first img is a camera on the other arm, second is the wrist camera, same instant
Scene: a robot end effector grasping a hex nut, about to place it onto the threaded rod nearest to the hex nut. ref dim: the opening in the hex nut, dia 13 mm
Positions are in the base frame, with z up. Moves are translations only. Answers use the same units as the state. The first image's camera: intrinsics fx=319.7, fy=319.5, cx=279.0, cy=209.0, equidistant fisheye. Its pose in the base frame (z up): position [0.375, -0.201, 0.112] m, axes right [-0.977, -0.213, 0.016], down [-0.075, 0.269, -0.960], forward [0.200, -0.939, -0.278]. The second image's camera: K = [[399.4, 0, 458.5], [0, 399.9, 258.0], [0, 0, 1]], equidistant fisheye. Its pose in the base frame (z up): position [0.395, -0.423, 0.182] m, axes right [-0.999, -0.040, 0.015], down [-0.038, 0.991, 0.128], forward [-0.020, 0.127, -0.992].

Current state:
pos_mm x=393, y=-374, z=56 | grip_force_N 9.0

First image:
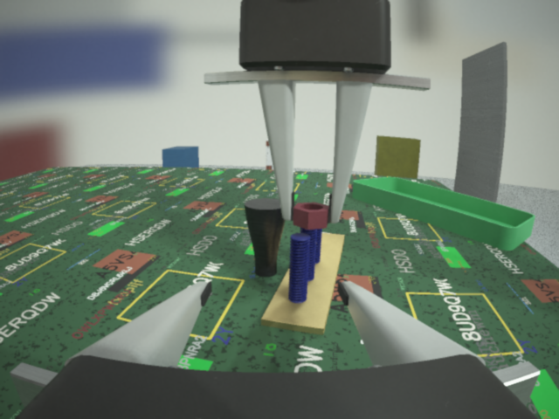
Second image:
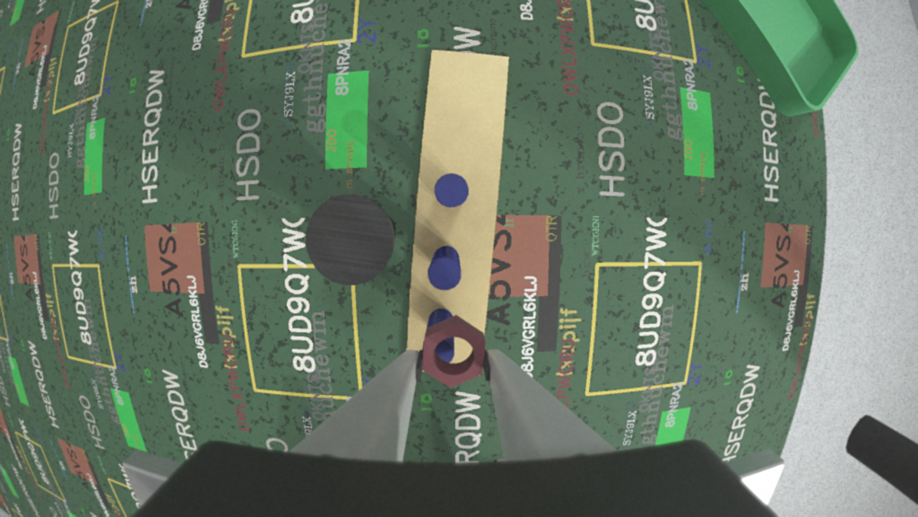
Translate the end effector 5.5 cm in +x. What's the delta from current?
x=55, y=0, z=0
